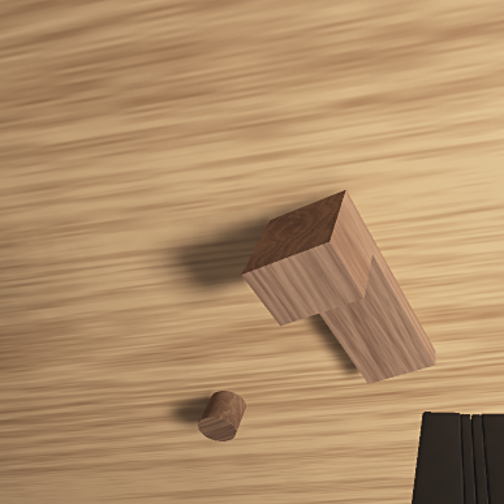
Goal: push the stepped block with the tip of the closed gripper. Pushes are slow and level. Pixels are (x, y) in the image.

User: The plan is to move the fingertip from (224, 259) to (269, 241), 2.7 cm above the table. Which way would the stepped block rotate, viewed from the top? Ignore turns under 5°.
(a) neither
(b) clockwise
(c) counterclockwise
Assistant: b
